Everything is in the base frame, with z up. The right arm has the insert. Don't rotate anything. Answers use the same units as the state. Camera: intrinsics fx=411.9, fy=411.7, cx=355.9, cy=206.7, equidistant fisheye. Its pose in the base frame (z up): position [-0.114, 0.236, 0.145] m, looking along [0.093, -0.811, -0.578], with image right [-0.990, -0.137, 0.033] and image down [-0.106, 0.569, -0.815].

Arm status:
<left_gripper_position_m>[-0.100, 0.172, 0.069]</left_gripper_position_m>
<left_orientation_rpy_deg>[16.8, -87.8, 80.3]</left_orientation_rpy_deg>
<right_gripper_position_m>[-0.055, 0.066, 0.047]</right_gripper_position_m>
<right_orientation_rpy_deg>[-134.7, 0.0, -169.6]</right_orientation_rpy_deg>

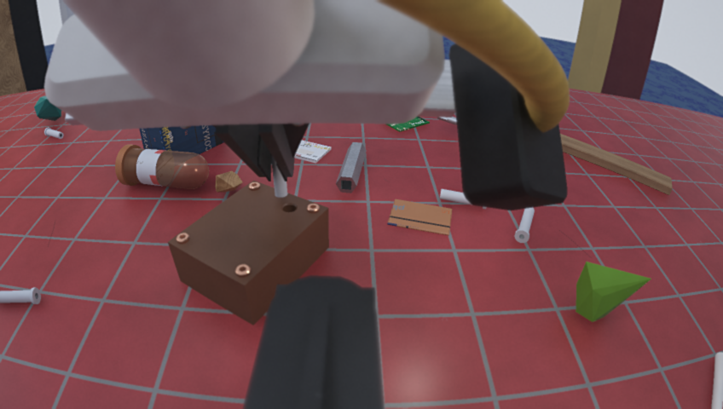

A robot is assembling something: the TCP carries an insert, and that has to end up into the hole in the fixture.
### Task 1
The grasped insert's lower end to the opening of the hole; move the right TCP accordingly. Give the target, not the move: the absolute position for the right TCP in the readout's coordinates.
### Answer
[-0.061, 0.072, 0.044]
